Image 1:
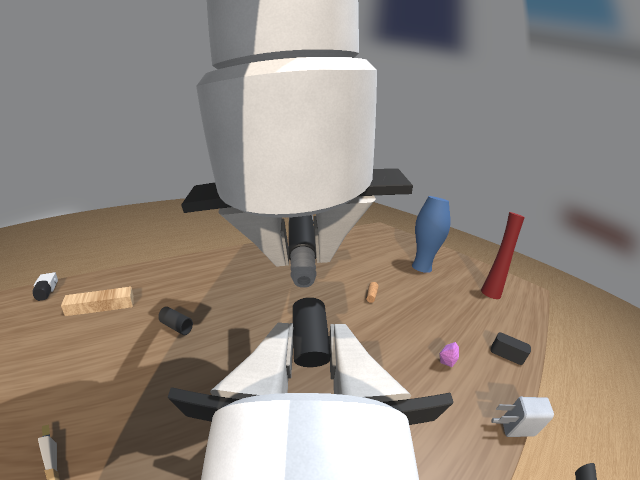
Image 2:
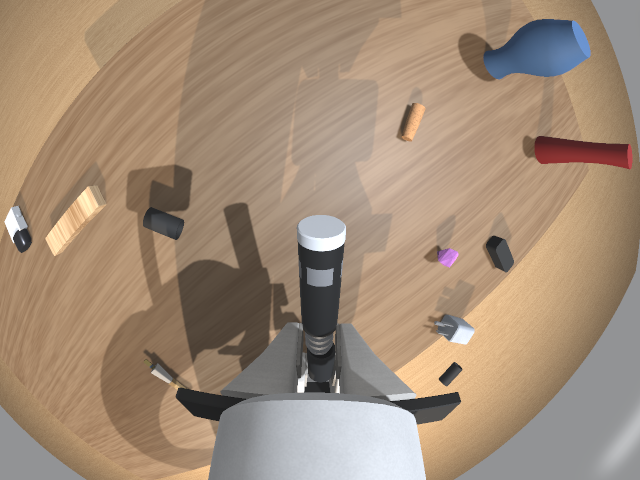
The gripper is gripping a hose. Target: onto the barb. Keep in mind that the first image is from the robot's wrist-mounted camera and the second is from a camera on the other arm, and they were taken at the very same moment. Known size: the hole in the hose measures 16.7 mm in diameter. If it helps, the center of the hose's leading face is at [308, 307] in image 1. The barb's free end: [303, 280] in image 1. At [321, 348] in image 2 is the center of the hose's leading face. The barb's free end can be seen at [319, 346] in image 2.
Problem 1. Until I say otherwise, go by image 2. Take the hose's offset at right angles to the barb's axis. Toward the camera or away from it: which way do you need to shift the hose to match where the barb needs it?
Toward
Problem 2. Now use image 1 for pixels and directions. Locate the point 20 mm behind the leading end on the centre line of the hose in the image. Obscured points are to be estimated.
[310, 336]
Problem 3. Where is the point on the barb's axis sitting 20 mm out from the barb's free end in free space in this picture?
[305, 307]
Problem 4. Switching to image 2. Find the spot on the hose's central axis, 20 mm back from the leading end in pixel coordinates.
[320, 362]
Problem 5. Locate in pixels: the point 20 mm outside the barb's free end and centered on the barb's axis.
[318, 362]
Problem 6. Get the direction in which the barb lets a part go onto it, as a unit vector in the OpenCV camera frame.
[0.03, -0.83, -0.56]
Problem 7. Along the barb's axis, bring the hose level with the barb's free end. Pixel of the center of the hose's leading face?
[321, 336]
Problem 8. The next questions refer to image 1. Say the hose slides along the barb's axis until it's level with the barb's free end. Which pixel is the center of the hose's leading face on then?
[307, 289]
